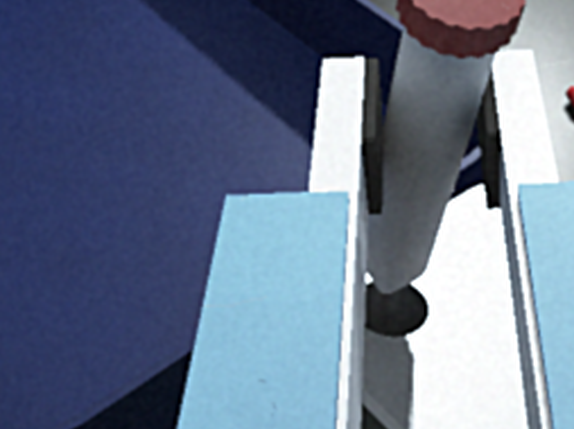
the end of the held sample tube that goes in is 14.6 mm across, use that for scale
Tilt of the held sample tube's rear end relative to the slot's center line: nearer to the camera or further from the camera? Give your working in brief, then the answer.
Leading end at x=385, y=286
50 mm back along its center line: x=424, y=139
If it were straight, that would be at x=417, y=93
The difference has a component of 37.6 px nearer to the camera
At about 3.34 px/mm, that's 37.6 / 3.34 = 11.3 mm
Its rear end leans asin(11.3 / 50) = 13° that way, so its leading end points further from the camera
=> nearer
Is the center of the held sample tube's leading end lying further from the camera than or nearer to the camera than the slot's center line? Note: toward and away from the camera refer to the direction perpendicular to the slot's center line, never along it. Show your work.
Leading end at x=385, y=286, slot at x=391, y=306
Gap along the axis ≈ 2.1 mm
Pushed straight in, it lands at x=384, y=293
Its miss has a component of 11.9 px further from the camera
Scale that way ≈ 3.56 px/mm
Offset = 11.9 / 3.56 = 3.3 mm
=> further
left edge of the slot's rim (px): x=353, y=299
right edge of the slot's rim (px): x=429, y=313
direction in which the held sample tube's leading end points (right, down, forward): [-0.15, 0.65, 0.74]
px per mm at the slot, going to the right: 4.8
